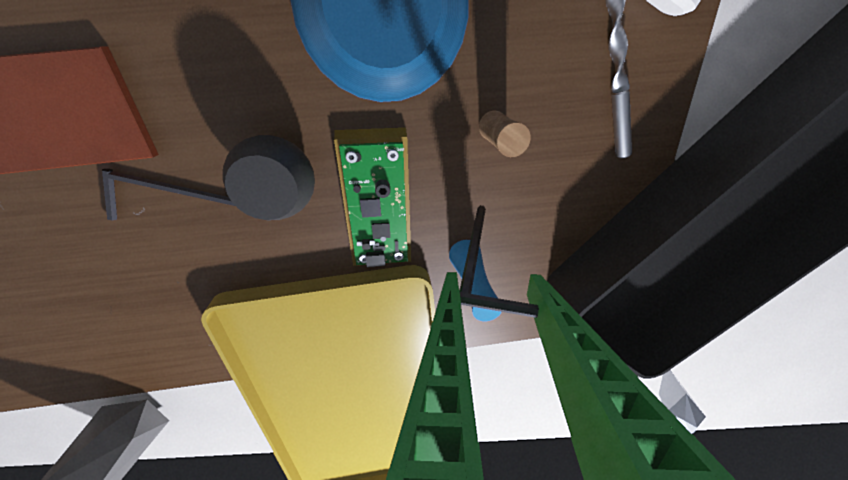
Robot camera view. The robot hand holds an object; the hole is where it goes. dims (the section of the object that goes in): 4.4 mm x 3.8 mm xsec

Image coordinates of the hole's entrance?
(382, 191)
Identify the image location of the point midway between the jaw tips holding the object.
(492, 283)
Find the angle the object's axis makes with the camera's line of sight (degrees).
27
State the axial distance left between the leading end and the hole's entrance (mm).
8.4
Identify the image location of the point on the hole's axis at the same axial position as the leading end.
(383, 198)
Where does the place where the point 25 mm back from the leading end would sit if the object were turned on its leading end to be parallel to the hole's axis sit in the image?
(495, 234)
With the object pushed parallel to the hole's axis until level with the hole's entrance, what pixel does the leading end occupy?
(477, 200)
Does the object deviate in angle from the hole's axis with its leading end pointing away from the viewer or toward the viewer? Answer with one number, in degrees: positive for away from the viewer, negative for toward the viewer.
7
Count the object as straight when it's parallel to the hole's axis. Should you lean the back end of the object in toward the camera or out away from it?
away
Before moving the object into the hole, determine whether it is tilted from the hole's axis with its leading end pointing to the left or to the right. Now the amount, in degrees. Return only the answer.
18° right
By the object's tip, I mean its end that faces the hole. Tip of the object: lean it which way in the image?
Left
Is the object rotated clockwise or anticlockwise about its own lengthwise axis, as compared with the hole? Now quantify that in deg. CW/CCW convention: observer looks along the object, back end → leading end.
Hard to tell from this view: somewhere between 9° clockwise and 21° anticlockwise. A closer look or another angle would help.
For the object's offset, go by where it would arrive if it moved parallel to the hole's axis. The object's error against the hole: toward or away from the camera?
Away
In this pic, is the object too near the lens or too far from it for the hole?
Too far
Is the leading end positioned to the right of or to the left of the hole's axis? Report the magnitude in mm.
46.8 mm right
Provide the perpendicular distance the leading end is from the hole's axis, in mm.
51.3
